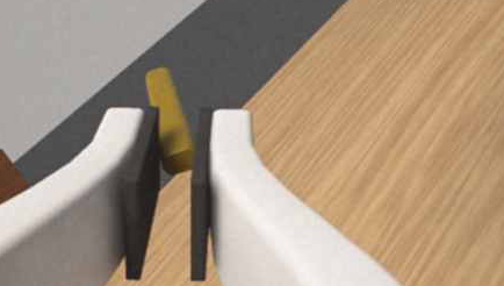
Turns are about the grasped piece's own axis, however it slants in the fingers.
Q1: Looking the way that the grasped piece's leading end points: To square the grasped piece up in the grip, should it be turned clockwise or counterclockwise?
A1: Clockwise
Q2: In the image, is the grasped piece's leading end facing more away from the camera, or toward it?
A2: Away
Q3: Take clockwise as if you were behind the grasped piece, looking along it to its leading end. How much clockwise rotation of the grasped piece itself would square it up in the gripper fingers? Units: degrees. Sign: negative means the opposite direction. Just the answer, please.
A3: 18
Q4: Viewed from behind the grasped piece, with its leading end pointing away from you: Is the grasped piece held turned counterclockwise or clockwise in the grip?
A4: Counterclockwise
